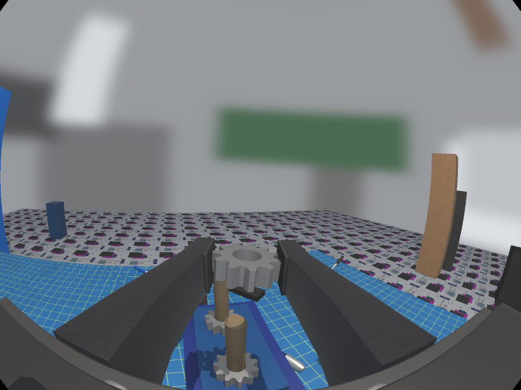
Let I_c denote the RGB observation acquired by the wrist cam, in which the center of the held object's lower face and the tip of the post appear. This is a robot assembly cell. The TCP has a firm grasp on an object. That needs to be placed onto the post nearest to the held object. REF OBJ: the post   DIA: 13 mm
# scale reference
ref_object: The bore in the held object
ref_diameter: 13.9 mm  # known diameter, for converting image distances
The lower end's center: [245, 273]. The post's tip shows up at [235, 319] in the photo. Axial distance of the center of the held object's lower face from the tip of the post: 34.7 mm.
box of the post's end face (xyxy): [227, 314, 243, 324]
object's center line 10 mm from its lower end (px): [247, 255]
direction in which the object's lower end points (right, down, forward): [-0.12, 0.99, 0.09]
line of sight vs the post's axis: 48.2°
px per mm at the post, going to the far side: 1.1
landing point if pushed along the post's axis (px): [243, 325]
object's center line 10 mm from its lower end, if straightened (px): [245, 255]
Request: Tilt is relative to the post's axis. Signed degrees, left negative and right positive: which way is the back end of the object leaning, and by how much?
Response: +3.2°
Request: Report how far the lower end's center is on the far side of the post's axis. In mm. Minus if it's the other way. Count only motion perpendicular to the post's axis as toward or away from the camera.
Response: -5
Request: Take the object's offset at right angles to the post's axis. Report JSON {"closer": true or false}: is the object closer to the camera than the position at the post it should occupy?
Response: {"closer": true}
